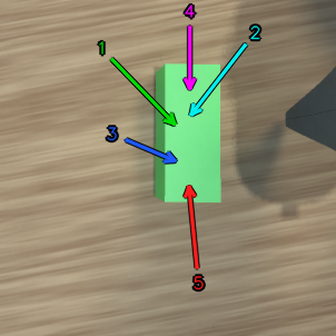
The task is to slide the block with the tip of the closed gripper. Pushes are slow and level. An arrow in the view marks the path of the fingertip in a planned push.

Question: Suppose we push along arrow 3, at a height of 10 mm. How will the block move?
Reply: It slides, and turns counterclockwise by about 15° (seen from above).
